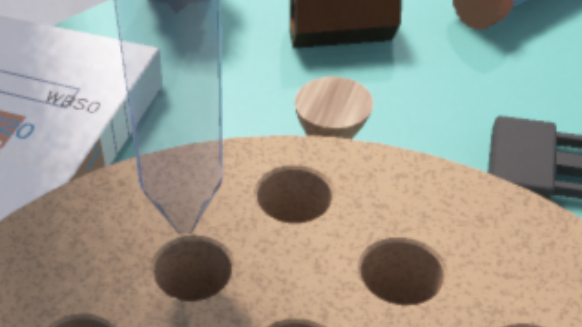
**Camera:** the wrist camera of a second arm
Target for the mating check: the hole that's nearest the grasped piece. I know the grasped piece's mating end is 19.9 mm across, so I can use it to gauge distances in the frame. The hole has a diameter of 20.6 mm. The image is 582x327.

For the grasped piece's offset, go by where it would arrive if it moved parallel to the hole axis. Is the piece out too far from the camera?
Yes
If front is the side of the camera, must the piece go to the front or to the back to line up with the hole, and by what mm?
To the front, 5 mm.
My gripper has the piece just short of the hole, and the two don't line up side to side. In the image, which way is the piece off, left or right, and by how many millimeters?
Left, 1 mm
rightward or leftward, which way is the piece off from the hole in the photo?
leftward
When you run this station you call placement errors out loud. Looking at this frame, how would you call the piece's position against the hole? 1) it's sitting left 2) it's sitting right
1
